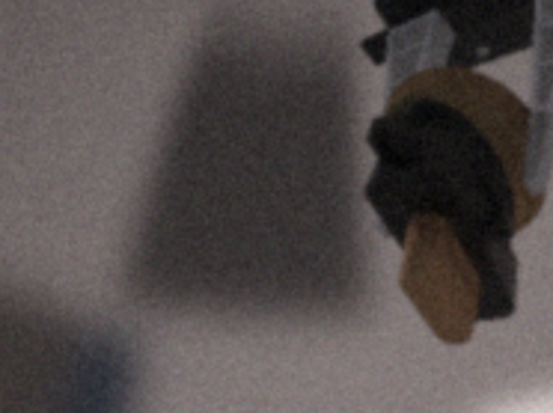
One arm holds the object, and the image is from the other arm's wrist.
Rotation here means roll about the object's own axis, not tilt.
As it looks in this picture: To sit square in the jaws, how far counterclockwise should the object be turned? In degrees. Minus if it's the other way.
8
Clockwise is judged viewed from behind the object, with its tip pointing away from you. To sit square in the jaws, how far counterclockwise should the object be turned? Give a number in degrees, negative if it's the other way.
-8
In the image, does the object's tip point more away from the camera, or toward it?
Toward
